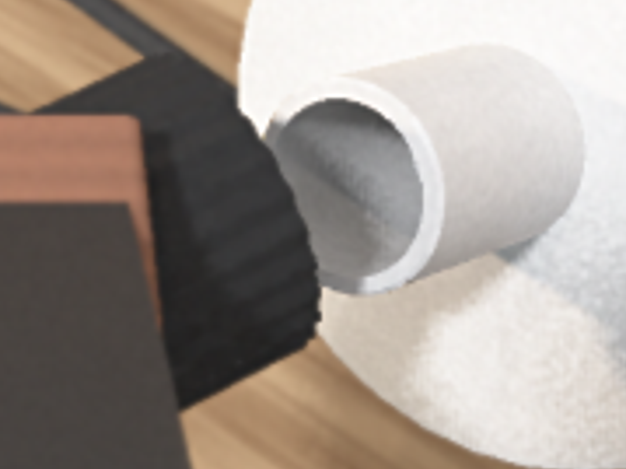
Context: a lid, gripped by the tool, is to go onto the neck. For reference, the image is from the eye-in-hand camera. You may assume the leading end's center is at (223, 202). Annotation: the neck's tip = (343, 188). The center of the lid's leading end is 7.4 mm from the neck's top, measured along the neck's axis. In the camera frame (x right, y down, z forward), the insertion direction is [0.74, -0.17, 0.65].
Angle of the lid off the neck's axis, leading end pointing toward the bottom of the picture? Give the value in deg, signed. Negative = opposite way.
-9

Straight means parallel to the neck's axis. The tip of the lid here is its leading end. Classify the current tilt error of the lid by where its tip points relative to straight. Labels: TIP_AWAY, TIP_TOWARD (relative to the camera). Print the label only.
TIP_TOWARD

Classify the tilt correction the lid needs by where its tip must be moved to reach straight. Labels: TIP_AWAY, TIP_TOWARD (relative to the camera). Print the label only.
TIP_AWAY

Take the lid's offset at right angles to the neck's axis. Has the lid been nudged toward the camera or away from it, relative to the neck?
Away from it

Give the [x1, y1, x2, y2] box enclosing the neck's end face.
[254, 77, 441, 296]

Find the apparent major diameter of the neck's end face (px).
223 px

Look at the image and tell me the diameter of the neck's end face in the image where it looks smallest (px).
182 px

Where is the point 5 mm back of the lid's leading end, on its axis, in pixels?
(163, 232)

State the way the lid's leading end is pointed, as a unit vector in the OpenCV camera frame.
[0.88, -0.41, 0.23]

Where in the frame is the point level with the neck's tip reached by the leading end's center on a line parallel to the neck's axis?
(287, 183)
